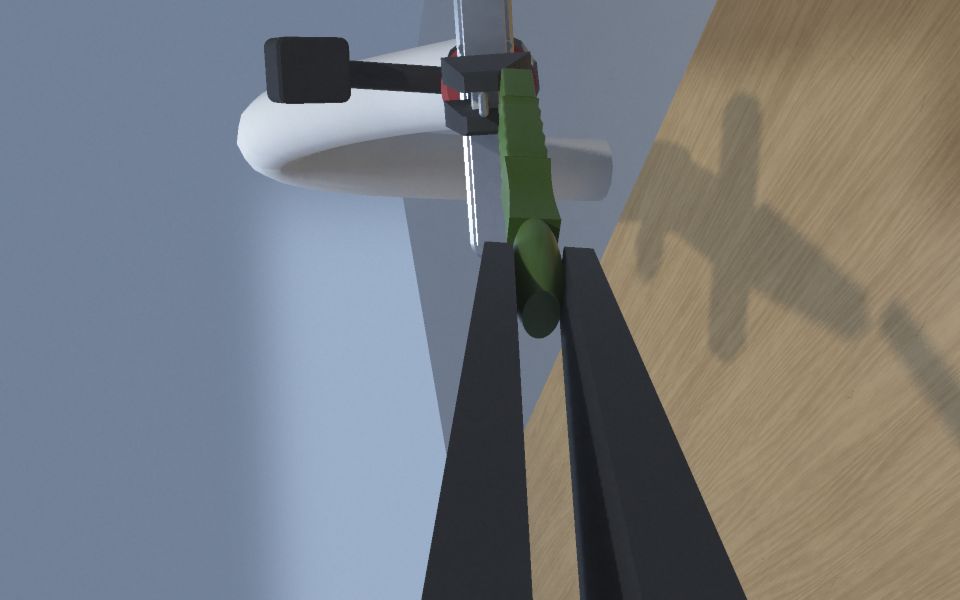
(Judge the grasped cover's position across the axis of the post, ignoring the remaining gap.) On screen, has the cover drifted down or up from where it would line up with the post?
Up

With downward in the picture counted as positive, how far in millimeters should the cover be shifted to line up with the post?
+4.3 mm

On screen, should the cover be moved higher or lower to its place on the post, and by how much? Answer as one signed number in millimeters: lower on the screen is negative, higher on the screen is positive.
-4.3 mm

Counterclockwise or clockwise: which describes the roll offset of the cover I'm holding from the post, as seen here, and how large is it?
Clockwise, 8°.

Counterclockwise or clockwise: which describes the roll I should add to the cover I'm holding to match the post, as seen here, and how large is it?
Counterclockwise, 8°.

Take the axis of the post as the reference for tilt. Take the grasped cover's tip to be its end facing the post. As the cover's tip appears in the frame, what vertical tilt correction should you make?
Tip tilted down

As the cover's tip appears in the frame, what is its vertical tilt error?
Tip tilted up

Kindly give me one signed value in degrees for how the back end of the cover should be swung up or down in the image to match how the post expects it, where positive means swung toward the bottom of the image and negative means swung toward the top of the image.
-22°

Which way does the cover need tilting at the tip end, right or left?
Right

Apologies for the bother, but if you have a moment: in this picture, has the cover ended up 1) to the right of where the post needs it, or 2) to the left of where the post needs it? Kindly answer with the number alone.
1

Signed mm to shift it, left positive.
8.8 mm

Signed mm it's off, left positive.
-8.8 mm
